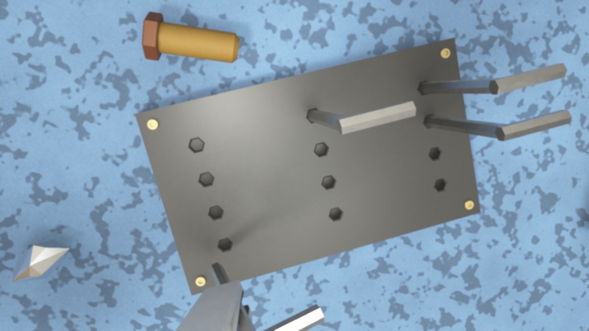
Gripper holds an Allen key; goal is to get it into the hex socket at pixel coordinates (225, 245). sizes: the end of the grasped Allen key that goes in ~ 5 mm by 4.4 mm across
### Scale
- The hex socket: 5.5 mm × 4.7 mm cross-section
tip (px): (216, 268)
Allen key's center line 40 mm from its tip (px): (238, 315)
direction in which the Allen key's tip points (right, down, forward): [-0.35, -0.13, 0.93]
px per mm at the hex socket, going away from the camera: 2.3
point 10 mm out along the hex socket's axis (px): (224, 254)
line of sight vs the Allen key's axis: 23 degrees
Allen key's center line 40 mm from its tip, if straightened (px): (211, 322)

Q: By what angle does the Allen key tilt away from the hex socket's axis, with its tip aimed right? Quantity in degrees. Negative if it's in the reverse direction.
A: -12

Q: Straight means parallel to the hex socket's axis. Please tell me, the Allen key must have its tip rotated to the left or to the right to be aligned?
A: To the right.

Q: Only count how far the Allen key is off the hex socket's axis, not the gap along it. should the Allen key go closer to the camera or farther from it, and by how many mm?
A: closer to the camera, 5 mm

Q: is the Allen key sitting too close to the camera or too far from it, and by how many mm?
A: too far from the camera, 5 mm

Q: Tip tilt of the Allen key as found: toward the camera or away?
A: As found, the tip is tilted 3° away from the camera.

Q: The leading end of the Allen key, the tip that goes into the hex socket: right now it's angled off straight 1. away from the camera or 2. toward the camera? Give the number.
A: 1
